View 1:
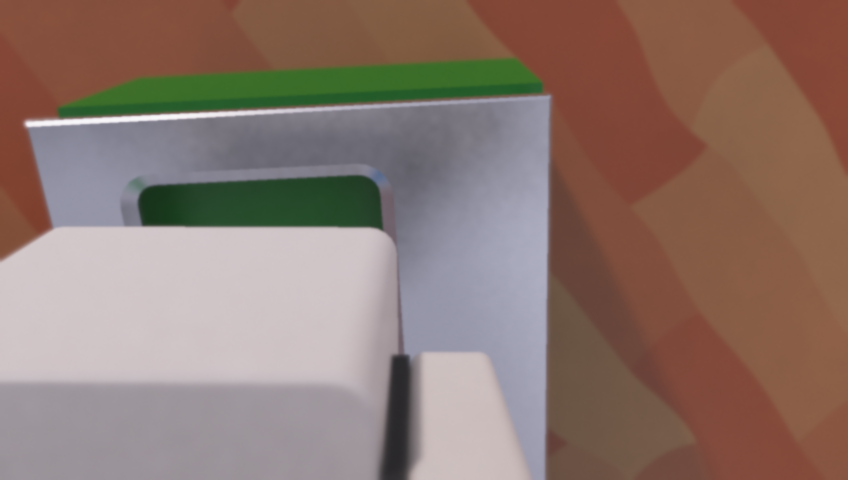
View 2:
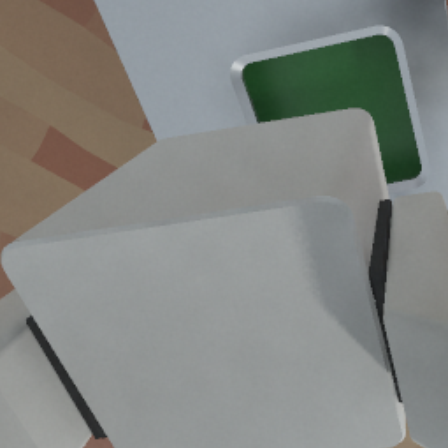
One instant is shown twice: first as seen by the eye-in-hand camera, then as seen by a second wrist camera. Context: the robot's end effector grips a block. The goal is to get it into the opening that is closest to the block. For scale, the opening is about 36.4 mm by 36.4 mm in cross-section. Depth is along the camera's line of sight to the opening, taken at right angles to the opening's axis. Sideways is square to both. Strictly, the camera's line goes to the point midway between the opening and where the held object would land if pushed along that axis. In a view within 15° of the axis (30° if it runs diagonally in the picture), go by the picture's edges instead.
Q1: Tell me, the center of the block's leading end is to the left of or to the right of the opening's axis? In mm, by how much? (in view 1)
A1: 0.6 mm right

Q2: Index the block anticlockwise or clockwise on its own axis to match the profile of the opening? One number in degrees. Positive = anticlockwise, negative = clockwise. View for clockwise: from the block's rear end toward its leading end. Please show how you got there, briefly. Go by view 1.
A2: Across its leading end, its midline runs from [72, 382] to [394, 384]
Matched to the opening, that would run from [74, 389] to [394, 376]
So it's rolled about 3° clockwise
Final answer: 3

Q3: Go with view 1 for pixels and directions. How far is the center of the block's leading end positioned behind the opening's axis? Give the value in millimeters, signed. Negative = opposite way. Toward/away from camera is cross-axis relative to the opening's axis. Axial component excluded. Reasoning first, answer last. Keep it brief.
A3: View 1: leading end at [233, 383], opening at [269, 295]
View 2: leading end at [288, 220], opening at [334, 125]
Let g be the gap along the axis, d the offset away from view 1's camera, and s the offset to the right in view 1
s ≈ 0.6 mm
In view 1 it looks 10.0 mm out along the axis: 0.47 g + 0.88 d = 10.0
In view 2 it looks 17.8 mm out along the axis: 0.35 g - 0.91 d + 0.2 s = 17.8
Solving: g = 33.5 mm, d = -6.5 mm
Final answer: -6.5

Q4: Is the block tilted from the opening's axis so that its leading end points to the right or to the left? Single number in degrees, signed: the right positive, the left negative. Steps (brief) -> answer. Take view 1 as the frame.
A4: Leading end at [233, 383]
10 mm back along its center line: [205, 438]
If it were straight, that would be at [206, 440]
The difference has a component of 2.1 px to the left
At about 10.78 px/mm, that's 2.1 / 10.78 = 0.2 mm
Its rear end leans asin(0.2 / 10) = 1° that way, so its leading end points to the right
Final answer: 1

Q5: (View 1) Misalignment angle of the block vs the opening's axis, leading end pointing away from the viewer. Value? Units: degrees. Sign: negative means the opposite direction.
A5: 1

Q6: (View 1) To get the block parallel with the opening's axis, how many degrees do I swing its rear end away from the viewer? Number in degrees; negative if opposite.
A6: 1

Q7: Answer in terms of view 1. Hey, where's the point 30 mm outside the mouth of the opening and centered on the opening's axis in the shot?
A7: [216, 407]

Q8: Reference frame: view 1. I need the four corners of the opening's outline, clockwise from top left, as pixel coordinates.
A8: [129, 188], [378, 176], [394, 391], [173, 401]

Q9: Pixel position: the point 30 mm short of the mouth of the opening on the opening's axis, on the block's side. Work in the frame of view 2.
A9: [305, 179]

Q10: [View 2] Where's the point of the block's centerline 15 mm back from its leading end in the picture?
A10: [261, 277]

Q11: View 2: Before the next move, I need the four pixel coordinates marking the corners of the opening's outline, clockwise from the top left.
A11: [234, 66], [391, 32], [424, 179], [284, 206]

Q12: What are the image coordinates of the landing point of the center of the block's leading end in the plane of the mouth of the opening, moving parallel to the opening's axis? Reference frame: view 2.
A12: [325, 149]

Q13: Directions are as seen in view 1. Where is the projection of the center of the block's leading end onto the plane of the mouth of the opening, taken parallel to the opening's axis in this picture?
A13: [289, 262]
